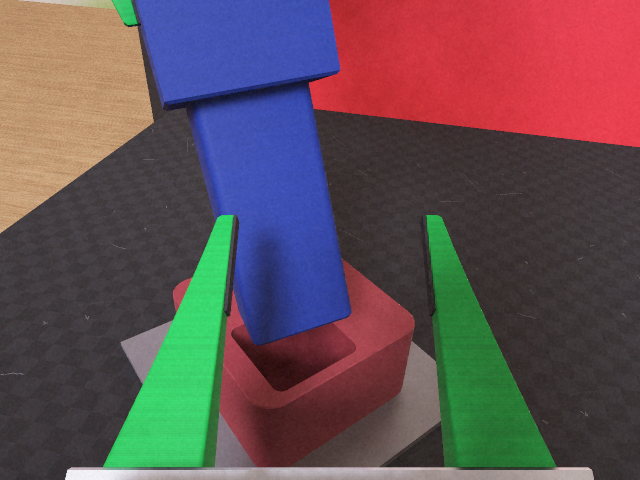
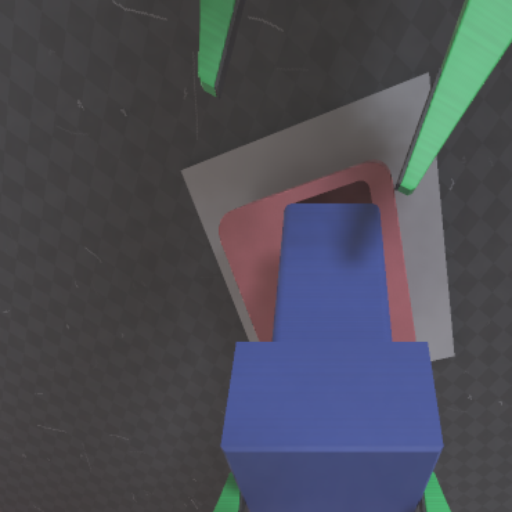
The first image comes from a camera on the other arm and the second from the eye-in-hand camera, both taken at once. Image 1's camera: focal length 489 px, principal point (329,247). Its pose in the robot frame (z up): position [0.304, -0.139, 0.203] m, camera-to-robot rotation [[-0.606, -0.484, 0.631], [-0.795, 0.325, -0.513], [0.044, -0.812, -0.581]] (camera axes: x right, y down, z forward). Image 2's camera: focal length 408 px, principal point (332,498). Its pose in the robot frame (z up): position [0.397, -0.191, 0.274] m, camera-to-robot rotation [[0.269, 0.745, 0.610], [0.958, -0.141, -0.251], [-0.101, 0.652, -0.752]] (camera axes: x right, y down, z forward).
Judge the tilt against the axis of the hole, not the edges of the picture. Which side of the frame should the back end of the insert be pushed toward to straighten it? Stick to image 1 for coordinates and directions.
Right
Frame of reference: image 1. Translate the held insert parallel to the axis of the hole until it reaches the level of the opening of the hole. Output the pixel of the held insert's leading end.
(293,340)
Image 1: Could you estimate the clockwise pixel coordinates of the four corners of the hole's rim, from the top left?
(227,331), (304,296), (360,348), (278,395)
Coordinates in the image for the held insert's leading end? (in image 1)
(293,314)
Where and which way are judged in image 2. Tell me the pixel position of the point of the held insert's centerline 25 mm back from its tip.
(332,286)
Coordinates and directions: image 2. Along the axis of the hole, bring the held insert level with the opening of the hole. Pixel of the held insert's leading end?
(335,244)
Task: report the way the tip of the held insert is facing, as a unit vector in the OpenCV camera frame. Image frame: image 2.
[0.00, -0.89, 0.46]
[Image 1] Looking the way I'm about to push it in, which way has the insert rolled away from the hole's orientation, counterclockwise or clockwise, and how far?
Clockwise, 17°.
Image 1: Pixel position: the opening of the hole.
(293,340)
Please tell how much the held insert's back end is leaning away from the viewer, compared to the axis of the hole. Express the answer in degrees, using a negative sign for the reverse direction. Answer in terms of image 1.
19
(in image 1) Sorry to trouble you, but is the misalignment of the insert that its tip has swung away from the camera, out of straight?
No
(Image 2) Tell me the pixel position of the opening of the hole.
(335,244)
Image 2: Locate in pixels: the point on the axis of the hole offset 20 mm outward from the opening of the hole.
(330,252)
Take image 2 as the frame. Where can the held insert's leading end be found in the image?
(332,250)
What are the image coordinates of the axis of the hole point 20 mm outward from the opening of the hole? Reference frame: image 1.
(293,305)
